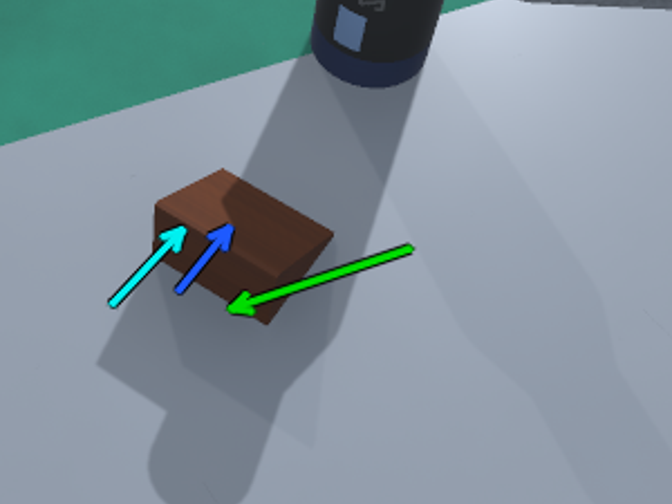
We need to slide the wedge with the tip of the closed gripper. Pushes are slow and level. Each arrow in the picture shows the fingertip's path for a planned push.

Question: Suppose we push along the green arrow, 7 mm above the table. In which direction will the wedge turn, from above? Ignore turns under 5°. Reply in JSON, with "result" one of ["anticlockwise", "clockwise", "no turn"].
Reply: {"result": "clockwise"}
